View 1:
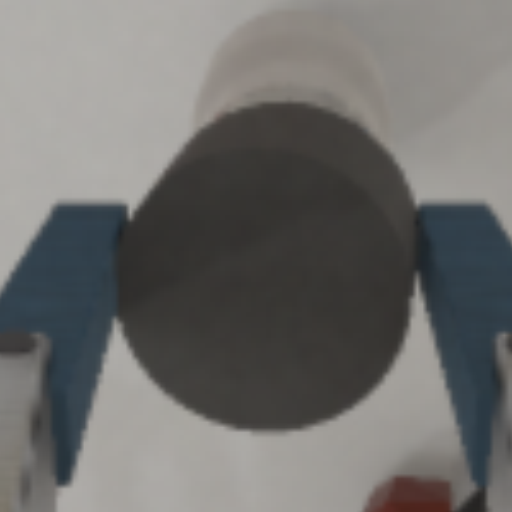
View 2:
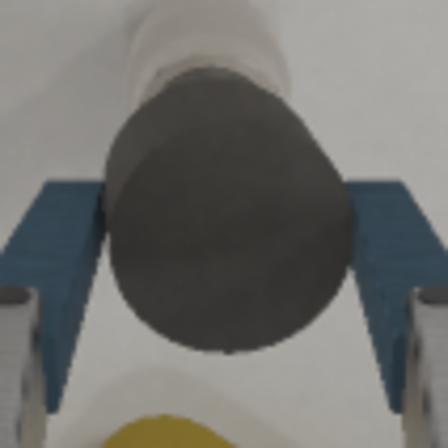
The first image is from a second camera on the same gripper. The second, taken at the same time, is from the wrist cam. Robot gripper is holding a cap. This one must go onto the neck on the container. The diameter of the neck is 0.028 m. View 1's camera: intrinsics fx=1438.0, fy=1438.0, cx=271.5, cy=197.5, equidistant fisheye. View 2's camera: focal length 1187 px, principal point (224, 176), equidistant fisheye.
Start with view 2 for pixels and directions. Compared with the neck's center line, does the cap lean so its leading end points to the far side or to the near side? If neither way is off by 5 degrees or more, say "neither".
neither

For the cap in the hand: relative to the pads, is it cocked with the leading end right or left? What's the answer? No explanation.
left

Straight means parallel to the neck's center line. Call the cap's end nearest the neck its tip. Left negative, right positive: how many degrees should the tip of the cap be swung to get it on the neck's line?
6°
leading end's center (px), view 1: (285, 231)
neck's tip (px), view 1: (289, 177)
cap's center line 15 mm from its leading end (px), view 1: (270, 269)
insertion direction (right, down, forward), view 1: [0.03, -0.28, 0.96]
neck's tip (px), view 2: (210, 129)
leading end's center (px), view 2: (213, 184)
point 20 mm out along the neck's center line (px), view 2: (211, 163)
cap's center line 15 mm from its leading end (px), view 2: (225, 218)

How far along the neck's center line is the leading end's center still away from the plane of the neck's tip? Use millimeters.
Can't tell exactly at this size: roughly 21 to 43 mm. A closer look would settle it.
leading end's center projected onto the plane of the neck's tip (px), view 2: (210, 133)
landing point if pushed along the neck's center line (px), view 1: (289, 172)
